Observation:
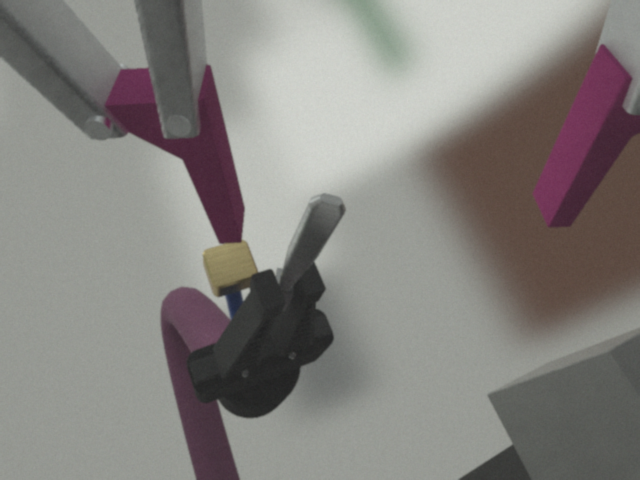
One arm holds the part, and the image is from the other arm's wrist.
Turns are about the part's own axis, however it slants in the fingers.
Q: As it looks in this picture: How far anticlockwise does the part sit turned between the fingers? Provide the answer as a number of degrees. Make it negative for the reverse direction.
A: -30
